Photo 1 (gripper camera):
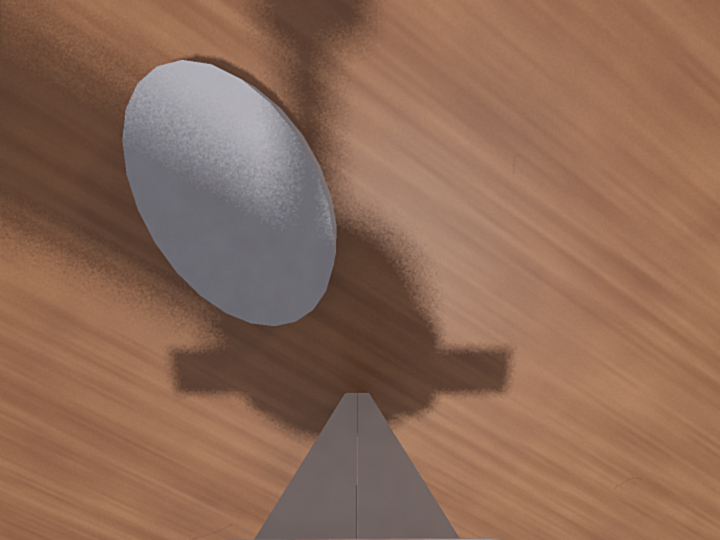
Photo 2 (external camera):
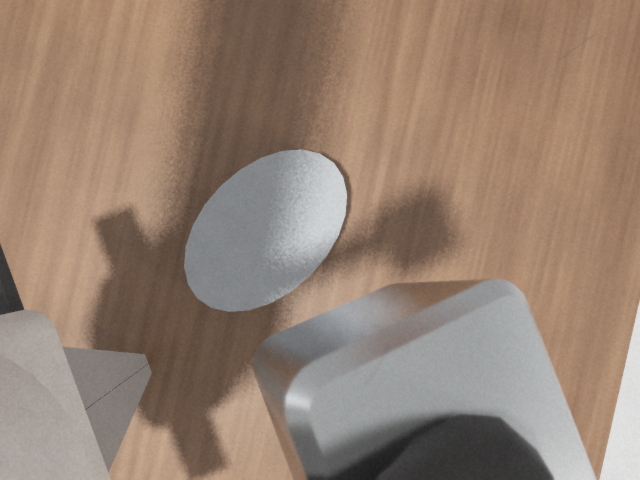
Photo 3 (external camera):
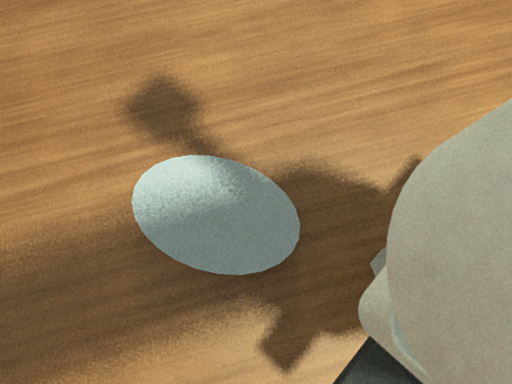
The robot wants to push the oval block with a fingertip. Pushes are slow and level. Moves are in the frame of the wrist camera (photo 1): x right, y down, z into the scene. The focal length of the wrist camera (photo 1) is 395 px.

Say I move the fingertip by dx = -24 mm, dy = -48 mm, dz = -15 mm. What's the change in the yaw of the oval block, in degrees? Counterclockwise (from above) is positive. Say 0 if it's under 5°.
0

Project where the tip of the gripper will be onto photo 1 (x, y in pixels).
(290, 288)

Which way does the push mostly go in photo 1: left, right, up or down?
up

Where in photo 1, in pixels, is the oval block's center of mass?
(240, 202)
